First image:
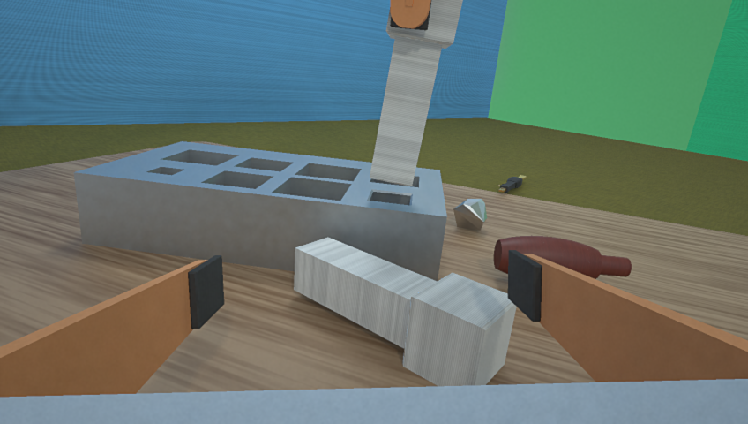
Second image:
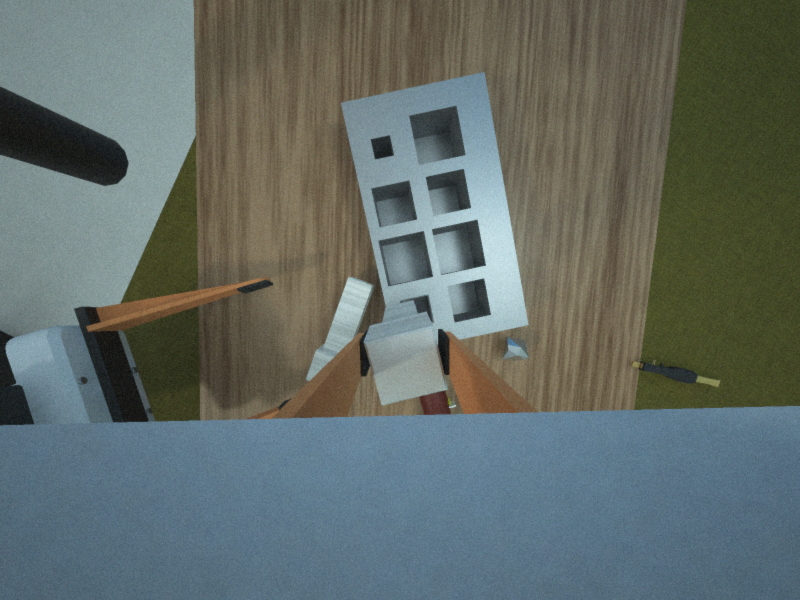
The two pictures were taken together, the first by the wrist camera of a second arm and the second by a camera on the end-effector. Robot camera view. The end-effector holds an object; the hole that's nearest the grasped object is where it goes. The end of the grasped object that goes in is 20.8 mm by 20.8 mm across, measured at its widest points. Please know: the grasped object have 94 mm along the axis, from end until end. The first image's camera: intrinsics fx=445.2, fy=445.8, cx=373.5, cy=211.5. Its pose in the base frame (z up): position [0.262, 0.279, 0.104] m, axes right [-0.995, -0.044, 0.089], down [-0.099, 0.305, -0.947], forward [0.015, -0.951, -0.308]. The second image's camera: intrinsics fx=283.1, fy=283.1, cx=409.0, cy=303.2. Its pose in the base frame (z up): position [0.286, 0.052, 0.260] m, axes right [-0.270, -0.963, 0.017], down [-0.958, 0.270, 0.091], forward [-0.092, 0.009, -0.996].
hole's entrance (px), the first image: x=390, y=196
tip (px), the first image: x=391, y=177
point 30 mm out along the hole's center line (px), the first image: x=396, y=141
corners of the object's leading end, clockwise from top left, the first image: x=373, y=169, x=410, y=177, x=410, y=186, x=370, y=178
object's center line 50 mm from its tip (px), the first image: x=411, y=75
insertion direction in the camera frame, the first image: [-0.09, 0.95, 0.31]
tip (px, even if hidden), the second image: x=403, y=316
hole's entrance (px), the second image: x=417, y=311
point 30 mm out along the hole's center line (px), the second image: x=418, y=317
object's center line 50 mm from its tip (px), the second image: x=404, y=336
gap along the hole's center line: 13.1 mm
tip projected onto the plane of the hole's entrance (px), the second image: x=403, y=314
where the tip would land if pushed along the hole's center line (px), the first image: x=388, y=202

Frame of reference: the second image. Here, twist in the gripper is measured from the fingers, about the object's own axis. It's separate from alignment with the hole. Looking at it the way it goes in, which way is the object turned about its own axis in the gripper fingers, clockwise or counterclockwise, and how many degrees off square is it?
13° counterclockwise

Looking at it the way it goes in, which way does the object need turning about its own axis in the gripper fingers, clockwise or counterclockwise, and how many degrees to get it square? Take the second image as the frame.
13° clockwise

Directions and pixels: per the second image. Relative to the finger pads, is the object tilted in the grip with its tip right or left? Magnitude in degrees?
left, 1°

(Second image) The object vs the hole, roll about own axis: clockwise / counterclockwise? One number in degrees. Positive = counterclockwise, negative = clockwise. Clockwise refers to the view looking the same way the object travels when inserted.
2

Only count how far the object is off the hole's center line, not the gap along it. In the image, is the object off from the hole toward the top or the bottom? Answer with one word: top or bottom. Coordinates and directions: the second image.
bottom

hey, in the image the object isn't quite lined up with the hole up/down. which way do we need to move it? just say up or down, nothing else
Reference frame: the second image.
up

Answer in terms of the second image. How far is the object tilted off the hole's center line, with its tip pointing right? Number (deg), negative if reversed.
-1

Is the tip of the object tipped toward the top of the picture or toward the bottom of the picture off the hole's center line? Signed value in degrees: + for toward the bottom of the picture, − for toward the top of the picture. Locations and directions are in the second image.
-5

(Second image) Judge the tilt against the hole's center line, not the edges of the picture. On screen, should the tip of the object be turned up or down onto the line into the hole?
down
